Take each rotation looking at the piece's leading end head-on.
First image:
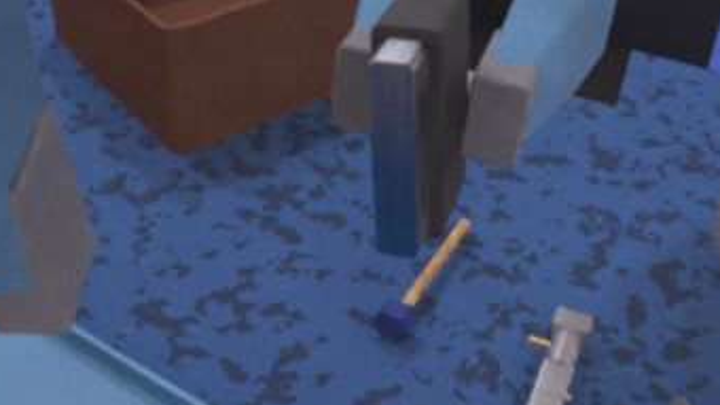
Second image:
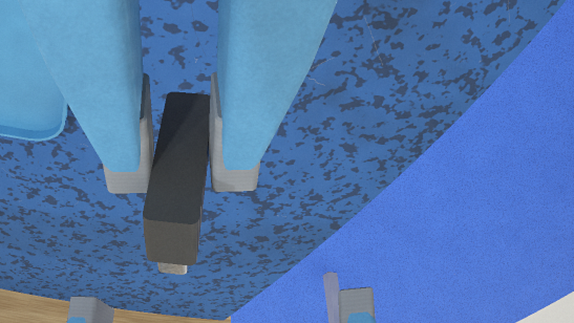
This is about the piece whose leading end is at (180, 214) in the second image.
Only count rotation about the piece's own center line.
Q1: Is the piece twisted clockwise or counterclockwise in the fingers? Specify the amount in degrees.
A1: counterclockwise, 8°
